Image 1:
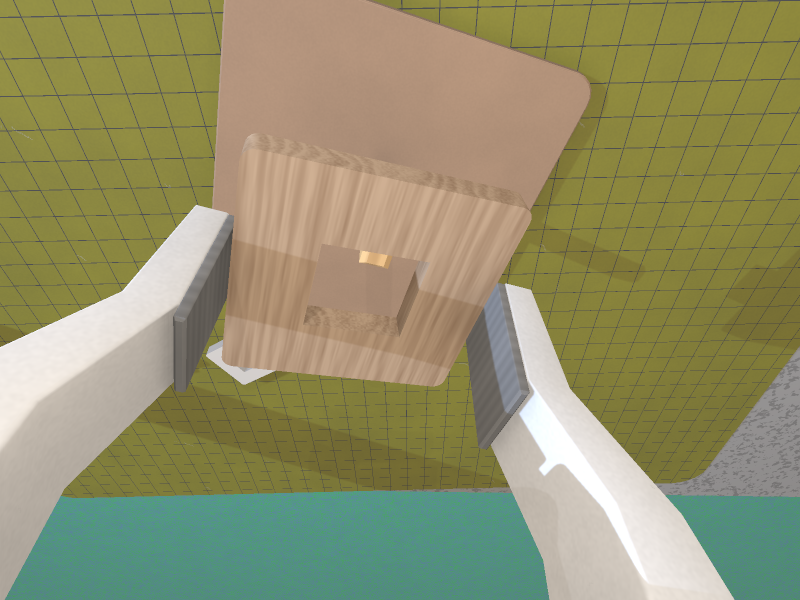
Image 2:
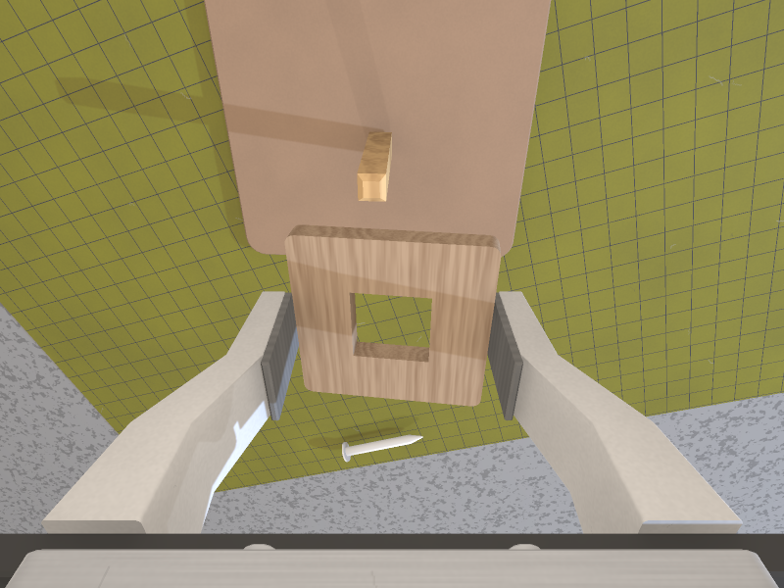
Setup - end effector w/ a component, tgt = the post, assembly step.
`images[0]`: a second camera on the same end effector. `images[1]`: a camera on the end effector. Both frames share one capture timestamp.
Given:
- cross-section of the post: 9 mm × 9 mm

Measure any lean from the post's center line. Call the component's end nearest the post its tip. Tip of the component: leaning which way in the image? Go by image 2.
Right
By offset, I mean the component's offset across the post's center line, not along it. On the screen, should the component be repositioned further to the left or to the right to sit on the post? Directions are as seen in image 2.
It should be repositioned further to the left.
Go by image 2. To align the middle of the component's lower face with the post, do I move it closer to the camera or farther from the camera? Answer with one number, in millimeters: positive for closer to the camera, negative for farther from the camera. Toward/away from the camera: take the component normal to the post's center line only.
20.0
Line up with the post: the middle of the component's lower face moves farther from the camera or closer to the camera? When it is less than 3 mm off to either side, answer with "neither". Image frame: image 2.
closer
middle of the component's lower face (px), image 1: [362, 275]
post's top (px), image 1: [377, 257]
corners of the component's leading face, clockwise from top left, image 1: [245, 128], [526, 193], [436, 367], [225, 344]
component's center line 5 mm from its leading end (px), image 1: [363, 291]
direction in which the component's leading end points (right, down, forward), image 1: [-0.11, -0.67, 0.74]
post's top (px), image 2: [371, 189]
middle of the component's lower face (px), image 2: [393, 314]
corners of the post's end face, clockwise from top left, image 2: [362, 181], [379, 181], [380, 197], [363, 197]
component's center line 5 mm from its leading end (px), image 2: [391, 326]
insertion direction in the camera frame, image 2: [0.04, -0.54, 0.84]
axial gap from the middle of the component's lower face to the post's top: 36.8 mm
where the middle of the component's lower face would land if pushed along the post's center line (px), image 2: [397, 250]
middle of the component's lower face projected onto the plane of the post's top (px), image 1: [368, 187]
